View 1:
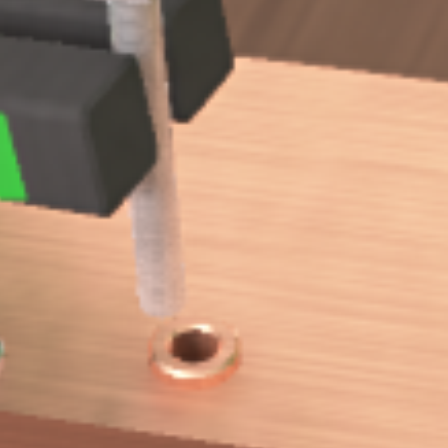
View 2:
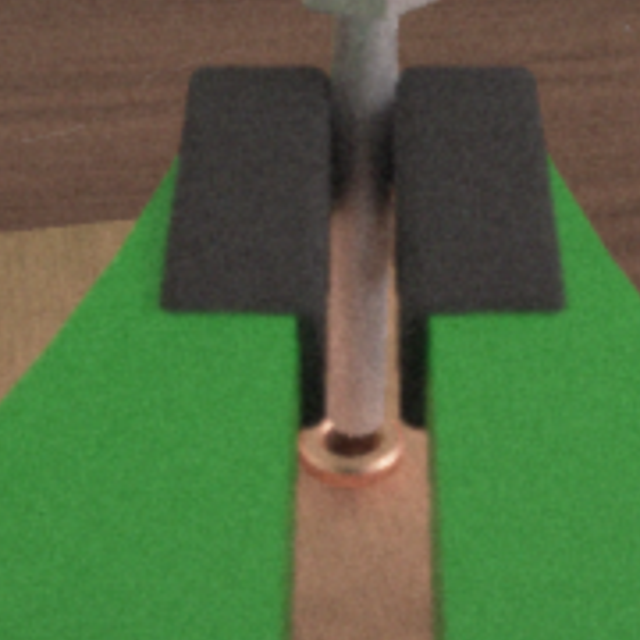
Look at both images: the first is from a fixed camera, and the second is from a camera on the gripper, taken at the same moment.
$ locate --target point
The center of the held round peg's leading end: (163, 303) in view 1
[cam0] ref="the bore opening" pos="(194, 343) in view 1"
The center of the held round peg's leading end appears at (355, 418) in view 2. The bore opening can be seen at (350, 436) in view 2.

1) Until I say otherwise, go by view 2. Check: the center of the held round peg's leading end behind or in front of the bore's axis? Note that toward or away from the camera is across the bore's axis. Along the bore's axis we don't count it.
In front

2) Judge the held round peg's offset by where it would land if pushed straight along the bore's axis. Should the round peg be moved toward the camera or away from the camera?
away from the camera

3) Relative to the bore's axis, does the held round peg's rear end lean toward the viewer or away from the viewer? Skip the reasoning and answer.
Toward

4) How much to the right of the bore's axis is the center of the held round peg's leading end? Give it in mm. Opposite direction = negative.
0.4

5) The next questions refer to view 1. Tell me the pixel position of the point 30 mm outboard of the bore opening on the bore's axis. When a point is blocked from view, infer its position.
(183, 81)

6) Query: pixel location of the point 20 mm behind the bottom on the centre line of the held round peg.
(146, 130)

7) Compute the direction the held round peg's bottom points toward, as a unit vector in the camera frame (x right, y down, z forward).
[0.03, 0.79, 0.61]

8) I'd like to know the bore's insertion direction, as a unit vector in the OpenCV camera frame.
[-0.01, 0.79, 0.61]

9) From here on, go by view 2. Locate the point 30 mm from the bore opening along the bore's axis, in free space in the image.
(349, 108)

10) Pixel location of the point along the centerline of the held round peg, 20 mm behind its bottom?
(360, 204)

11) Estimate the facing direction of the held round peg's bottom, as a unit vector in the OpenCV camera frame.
[-0.02, 0.92, 0.40]

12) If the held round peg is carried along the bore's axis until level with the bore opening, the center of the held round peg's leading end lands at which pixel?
(355, 459)

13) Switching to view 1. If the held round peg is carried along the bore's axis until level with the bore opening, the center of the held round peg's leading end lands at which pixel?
(165, 337)
